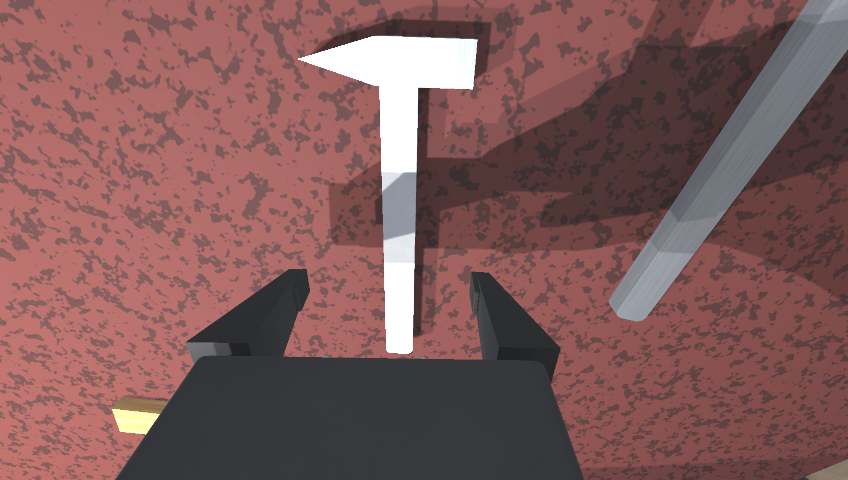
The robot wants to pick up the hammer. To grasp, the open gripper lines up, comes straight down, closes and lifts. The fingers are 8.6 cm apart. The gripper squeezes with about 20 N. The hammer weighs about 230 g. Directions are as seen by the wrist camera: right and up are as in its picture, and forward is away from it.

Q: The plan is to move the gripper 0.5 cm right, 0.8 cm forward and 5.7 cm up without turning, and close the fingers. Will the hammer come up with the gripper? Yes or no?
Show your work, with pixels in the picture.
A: Open fingertips: (322, 174) and (477, 177)
Their height above the table: 0.7 cm
Way in: clear.
The fingers overlap it by 0.8 cm from their tips.
Width at the pads: 1.8 cm
Once gripped, the pads press on it head-on.
Weight: about 230 g
Center of mass: (404, 89), 4.6 cm horizontally from the middle of where it's gripped
The pads can hold that.
Answer: Yes
